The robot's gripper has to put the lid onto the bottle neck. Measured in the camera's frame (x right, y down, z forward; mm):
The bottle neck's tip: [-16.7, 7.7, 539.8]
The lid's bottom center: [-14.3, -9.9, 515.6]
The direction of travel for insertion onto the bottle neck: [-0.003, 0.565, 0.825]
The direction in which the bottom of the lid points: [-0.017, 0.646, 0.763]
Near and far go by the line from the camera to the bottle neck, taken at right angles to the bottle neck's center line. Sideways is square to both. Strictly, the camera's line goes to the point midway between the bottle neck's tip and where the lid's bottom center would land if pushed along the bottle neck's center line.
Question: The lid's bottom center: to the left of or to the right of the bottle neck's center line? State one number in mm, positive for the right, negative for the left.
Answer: 2.4
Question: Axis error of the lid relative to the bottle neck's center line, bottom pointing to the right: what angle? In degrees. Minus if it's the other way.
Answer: -1.1
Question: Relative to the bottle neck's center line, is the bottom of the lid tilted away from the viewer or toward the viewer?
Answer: Toward
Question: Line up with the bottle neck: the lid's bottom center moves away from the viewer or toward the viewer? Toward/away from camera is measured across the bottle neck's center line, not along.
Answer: Toward
